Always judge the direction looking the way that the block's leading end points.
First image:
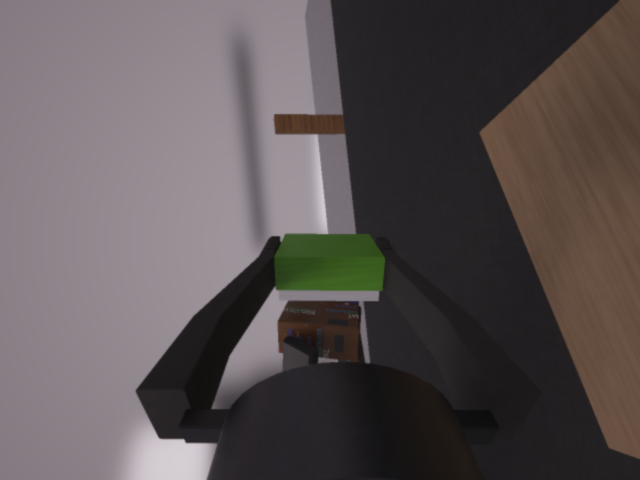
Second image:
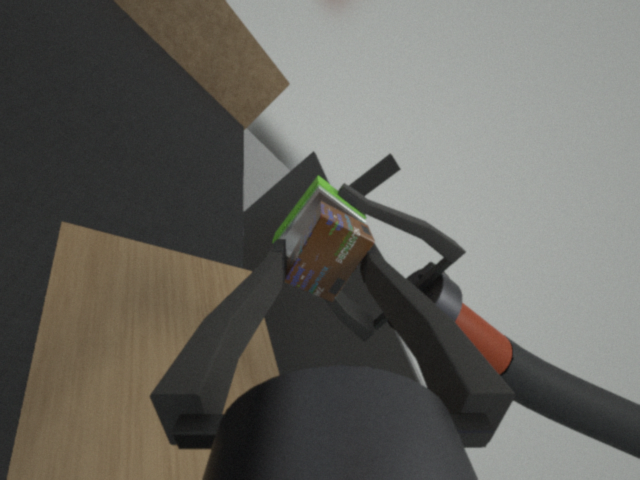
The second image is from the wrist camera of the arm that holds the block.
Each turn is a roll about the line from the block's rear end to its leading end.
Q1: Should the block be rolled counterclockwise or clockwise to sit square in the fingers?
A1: counterclockwise

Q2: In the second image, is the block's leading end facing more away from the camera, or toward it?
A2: away
